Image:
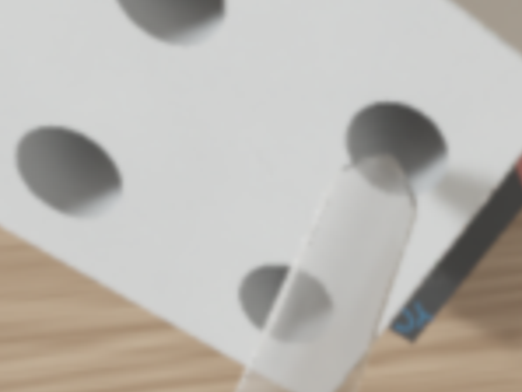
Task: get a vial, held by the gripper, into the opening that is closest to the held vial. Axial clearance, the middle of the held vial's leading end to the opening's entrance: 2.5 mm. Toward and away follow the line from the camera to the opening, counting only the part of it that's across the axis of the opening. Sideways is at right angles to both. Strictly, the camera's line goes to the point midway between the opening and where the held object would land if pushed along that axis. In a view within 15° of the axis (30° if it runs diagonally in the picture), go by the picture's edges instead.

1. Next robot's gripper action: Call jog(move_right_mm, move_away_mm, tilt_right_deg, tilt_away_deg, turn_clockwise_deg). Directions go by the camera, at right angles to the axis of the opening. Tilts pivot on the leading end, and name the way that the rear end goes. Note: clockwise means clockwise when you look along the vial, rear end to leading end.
jog(0.4, -1.0, 0, 0, 0)
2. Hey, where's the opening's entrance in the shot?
(397, 149)
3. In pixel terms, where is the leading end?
(387, 164)
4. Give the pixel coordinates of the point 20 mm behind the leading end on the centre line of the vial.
(354, 249)
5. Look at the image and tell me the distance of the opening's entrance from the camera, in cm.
18.1 cm
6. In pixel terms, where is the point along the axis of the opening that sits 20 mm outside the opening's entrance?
(365, 233)
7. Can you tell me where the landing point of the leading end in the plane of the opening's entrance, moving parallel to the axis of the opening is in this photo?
(391, 154)
